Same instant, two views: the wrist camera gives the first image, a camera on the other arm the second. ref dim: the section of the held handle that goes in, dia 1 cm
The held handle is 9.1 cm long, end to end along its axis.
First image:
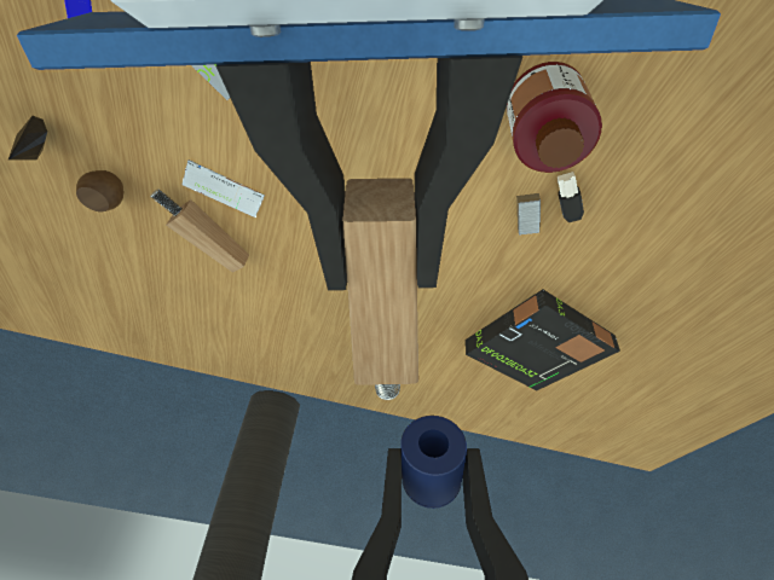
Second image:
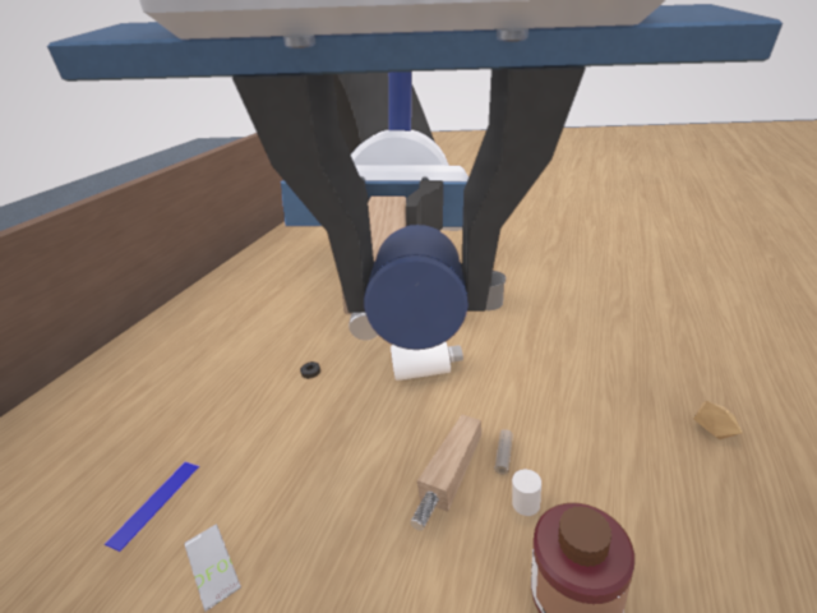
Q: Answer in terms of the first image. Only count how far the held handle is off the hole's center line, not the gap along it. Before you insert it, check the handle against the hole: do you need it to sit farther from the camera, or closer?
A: Closer

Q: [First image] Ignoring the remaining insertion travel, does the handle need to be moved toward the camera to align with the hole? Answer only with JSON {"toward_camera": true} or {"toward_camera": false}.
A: {"toward_camera": true}

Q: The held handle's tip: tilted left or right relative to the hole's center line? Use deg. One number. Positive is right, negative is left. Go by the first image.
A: -1.0

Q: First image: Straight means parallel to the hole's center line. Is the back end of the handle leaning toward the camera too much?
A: Yes

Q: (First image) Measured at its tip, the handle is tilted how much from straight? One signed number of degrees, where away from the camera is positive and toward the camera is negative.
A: +7.8°
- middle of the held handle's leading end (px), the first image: [387, 388]
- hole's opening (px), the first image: [433, 443]
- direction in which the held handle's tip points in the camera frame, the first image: [0.01, 0.66, 0.75]
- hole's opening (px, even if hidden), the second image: [417, 266]
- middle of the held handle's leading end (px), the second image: [364, 328]
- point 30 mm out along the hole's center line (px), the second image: [419, 234]
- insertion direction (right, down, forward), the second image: [-0.02, 0.42, -0.91]
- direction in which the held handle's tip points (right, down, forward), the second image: [-0.03, 0.54, -0.84]
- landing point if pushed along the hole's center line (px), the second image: [363, 333]
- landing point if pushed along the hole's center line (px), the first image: [388, 394]

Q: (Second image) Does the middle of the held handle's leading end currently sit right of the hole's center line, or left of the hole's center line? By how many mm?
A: 12.2 mm left
